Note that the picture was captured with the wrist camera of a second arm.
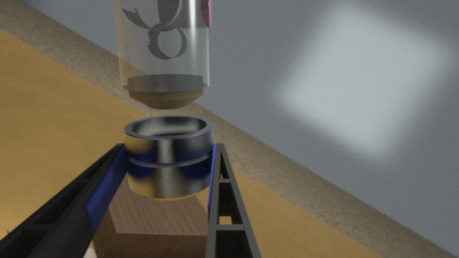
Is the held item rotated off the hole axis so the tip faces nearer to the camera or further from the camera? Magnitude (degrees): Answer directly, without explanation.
Nearer, 0.3 deg
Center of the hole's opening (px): (169, 125)
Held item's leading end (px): (167, 106)
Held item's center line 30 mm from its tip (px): (163, 22)
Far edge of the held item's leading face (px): (167, 102)
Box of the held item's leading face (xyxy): [150, 102, 185, 109]
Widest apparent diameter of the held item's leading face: 35 px
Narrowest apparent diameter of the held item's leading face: 7 px
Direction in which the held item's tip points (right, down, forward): [0.00, 0.96, 0.27]
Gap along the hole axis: 0.75 cm
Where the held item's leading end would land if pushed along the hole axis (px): (169, 124)
